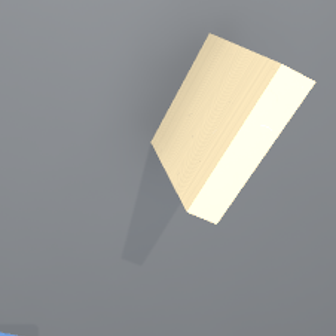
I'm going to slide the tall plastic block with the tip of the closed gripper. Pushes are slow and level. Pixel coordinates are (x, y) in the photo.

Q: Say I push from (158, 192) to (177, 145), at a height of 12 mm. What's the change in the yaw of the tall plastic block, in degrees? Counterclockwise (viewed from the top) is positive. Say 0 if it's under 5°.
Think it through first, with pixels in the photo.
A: In the photo, it goes mostly up.
The center of mass is at (212, 119). Projected to the push's height, it's at (195, 102).
The push's line passes through the center of mass.
Pushing up, through the center of mass, slides it with almost no turn.
Answer: 0
